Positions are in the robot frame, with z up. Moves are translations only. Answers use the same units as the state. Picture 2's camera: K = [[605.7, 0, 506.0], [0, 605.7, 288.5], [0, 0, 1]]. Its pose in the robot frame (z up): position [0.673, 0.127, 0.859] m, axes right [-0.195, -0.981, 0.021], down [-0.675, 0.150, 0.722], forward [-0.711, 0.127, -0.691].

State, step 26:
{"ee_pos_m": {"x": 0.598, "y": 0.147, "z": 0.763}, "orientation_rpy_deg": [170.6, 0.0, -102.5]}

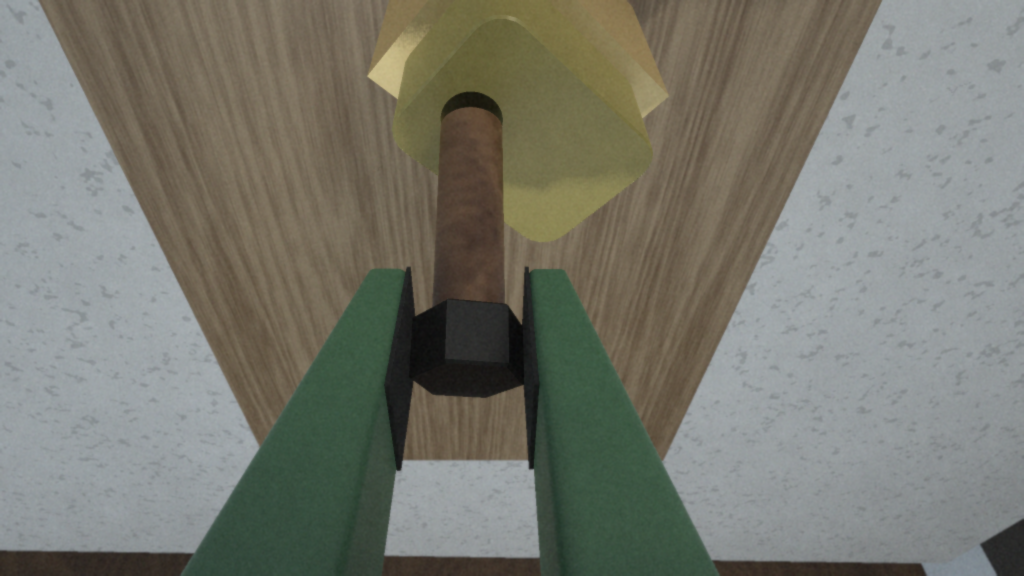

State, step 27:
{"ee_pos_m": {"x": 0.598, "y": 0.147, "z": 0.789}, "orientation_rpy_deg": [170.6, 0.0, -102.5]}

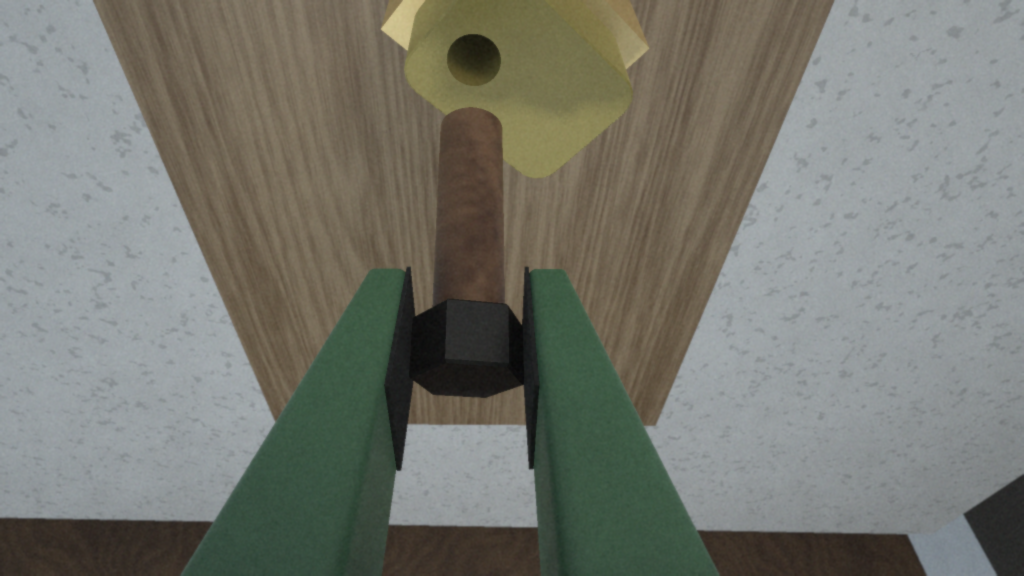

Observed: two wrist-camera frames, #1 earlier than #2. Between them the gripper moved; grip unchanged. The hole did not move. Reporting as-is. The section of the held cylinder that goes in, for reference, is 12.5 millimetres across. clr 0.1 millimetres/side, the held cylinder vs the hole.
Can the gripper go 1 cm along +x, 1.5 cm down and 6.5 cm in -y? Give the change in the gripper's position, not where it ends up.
{"x": 0.010, "y": -0.065, "z": -0.015}
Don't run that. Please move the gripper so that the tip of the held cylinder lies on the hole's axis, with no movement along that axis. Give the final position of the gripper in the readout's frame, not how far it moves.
{"x": 0.598, "y": 0.147, "z": 0.789}
